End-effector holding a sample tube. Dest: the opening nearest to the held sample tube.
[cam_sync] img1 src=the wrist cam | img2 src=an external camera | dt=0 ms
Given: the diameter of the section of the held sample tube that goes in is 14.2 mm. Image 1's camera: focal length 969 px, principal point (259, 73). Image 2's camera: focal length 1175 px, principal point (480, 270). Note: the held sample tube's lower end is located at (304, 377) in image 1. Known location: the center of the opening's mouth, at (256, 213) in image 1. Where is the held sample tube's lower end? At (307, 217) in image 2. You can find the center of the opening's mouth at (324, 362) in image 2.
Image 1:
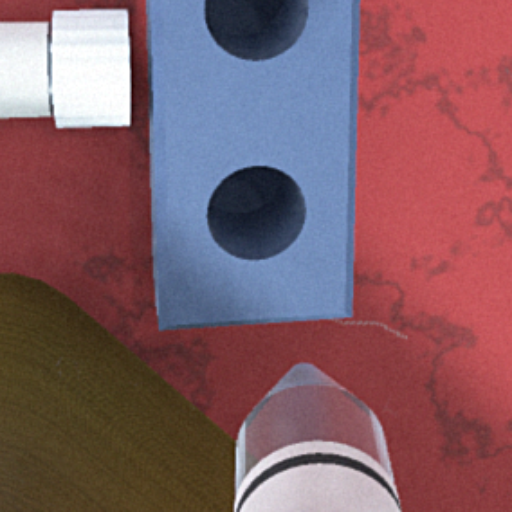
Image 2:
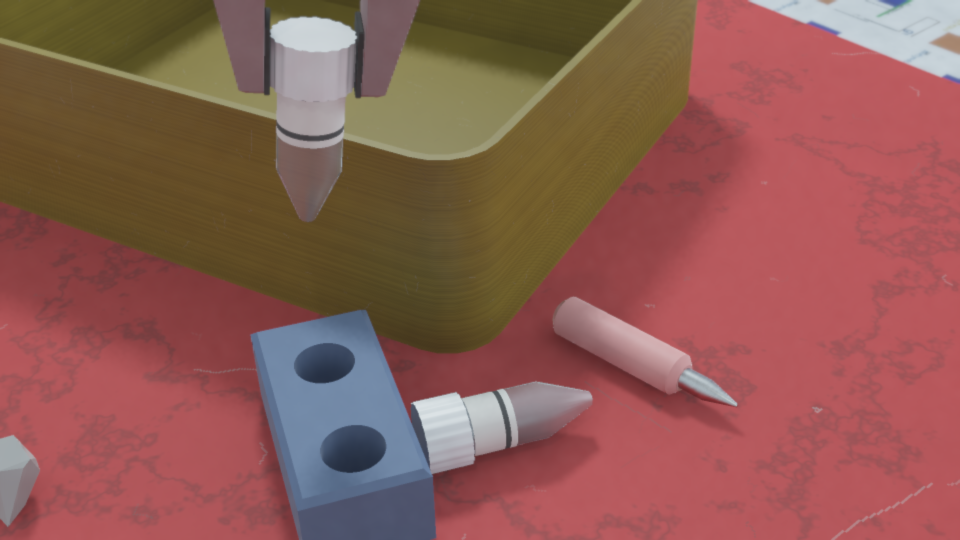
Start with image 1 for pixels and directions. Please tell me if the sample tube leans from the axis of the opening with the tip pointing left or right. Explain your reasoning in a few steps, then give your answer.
Tip at (304, 377)
20 mm back along its center line: (315, 502)
If it were straight, that would be at (347, 497)
The difference has a component of 31.3 px left
At about 11.44 px/mm, that's 31.3 / 11.44 = 2.7 mm
Its tail end leans asin(2.7 / 20) = 8° that way, so its tip points right
Answer: Right
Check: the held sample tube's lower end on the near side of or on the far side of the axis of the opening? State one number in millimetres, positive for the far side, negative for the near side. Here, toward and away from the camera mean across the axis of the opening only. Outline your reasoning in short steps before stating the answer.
Image 1: tip at (304, 377), opening at (256, 213)
Image 2: tip at (307, 217), opening at (324, 362)
Let g be the gap along the axis, d the offset away from image 1's camera, and s the offset to the right in image 1
s ≈ -1.8 mm
In image 1 it looks 18.1 mm out along the axis: 0.39 g + 0.92 d + 0.01 s = 18.1
In image 2 it looks 32.8 mm out along the axis: 0.76 g + 0.59 d - 0.29 s = 32.8
Solving: g = 40.5 mm, d = 2.5 mm
Answer: +2.5
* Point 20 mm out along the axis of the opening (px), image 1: (279, 270)
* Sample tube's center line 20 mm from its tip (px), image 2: (310, 138)
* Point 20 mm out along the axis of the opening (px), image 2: (316, 298)
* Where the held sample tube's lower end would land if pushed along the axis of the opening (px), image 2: (325, 354)
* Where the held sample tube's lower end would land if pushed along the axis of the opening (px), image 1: (251, 233)
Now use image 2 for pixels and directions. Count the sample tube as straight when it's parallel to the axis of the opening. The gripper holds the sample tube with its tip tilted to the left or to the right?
The tip is tilted to the left.
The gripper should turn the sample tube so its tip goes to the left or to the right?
So the tip goes to the right.
